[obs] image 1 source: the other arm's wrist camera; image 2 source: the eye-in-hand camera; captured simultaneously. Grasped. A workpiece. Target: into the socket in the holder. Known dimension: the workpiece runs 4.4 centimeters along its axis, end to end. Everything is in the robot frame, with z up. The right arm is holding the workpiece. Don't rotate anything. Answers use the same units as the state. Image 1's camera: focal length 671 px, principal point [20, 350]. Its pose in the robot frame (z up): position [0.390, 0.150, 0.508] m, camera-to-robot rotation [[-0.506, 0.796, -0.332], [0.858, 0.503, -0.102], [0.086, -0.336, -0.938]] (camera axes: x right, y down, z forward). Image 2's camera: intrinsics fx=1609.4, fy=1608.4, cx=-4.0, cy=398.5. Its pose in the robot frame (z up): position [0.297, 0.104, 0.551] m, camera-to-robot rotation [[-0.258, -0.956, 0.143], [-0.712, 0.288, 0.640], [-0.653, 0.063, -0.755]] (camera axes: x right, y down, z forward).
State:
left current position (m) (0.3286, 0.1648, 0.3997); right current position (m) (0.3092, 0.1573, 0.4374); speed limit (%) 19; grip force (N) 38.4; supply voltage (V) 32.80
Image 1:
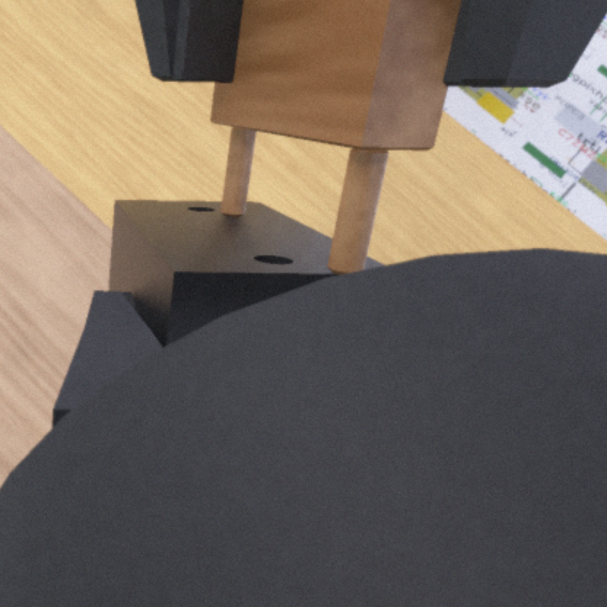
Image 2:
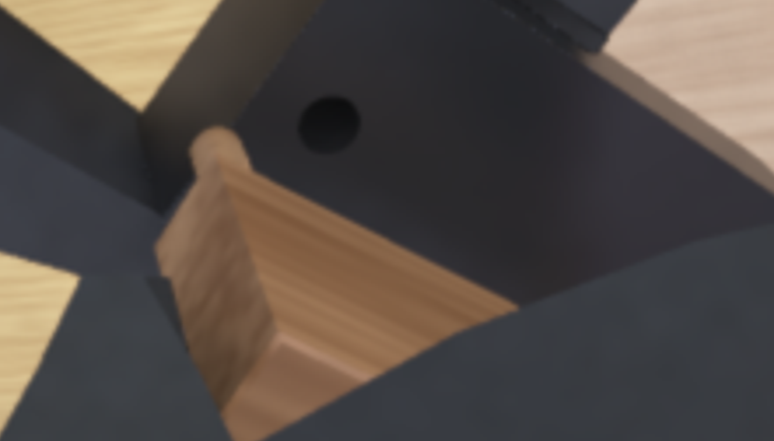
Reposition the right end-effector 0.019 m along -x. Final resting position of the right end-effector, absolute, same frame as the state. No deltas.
(0.2902, 0.1573, 0.4374)
